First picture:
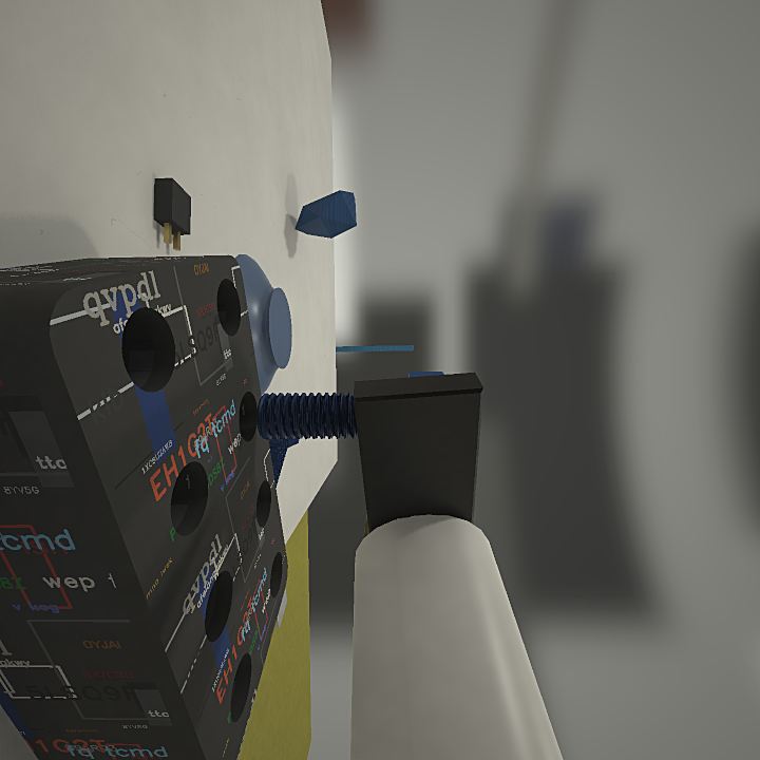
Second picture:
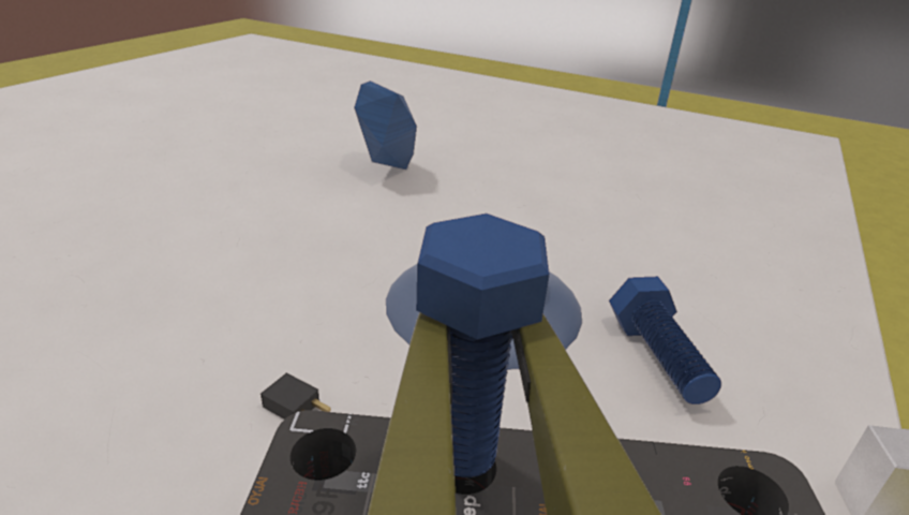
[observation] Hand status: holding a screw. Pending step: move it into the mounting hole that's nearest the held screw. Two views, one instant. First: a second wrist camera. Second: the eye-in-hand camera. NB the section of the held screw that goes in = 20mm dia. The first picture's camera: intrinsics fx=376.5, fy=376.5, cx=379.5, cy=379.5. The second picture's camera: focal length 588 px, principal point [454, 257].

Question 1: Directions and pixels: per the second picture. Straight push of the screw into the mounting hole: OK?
Yes. It's lined up and straight, so slide it straight in.
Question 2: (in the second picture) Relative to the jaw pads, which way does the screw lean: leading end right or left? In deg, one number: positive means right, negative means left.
-2.5
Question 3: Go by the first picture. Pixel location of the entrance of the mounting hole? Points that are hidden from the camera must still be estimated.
[248, 416]
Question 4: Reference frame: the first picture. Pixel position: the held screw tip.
[264, 416]
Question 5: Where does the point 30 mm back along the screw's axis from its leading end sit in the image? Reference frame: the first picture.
[336, 415]
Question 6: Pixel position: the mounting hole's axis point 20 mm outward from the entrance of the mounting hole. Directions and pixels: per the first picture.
[296, 415]
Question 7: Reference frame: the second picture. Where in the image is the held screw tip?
[465, 452]
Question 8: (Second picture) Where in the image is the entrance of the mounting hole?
[464, 466]
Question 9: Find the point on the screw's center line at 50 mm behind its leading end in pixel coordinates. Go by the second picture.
[477, 326]
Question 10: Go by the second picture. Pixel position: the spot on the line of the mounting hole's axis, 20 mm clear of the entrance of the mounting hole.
[468, 422]
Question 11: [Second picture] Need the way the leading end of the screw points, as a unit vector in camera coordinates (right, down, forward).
[-0.05, 0.85, 0.52]
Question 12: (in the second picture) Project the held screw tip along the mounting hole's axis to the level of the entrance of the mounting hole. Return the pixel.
[464, 466]
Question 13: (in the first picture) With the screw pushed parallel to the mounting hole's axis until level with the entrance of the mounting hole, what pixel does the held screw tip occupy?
[248, 416]
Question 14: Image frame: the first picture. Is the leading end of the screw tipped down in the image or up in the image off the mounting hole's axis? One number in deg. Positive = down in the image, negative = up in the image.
-0.1
